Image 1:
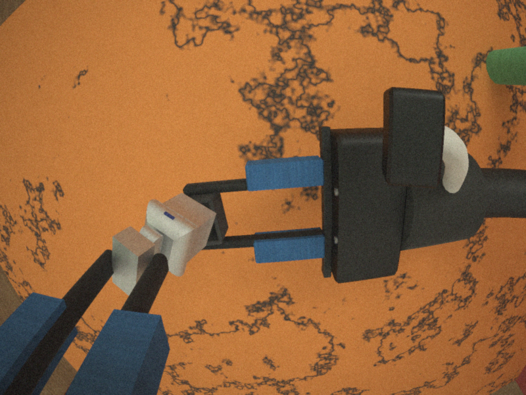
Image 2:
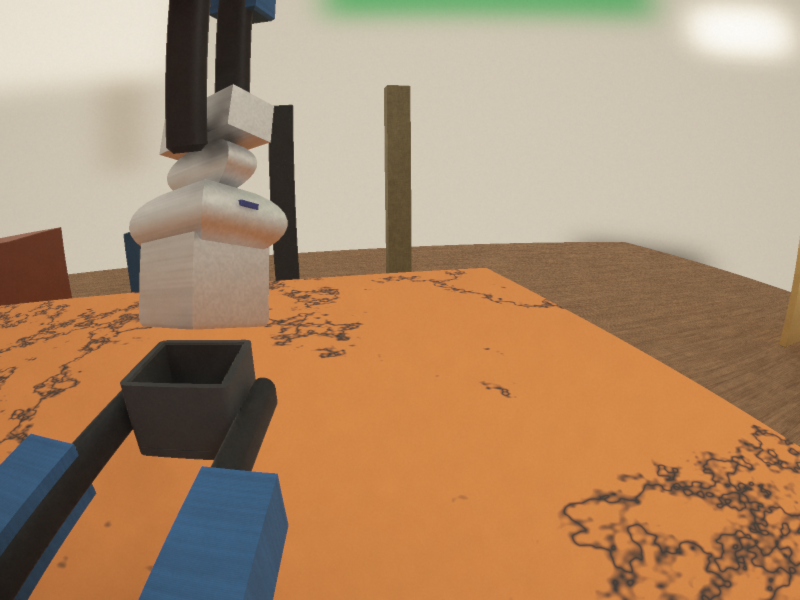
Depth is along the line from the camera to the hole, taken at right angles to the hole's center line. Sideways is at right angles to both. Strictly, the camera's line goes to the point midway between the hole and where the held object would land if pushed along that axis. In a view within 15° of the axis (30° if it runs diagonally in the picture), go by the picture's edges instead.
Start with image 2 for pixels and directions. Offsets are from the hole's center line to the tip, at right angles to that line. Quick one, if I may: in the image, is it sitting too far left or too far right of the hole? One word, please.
right

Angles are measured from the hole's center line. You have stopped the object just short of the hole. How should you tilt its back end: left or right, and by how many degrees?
Left, 8°

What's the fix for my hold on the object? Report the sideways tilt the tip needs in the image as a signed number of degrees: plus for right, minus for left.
8°

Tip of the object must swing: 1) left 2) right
2

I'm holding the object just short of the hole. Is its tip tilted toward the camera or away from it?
Toward the camera.

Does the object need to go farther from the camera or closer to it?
Farther from the camera, by 9.9 mm.

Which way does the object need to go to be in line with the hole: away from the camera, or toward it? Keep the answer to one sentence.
It needs to go away from the camera.

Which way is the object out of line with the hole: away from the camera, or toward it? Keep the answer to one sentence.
It is out of line toward the camera.
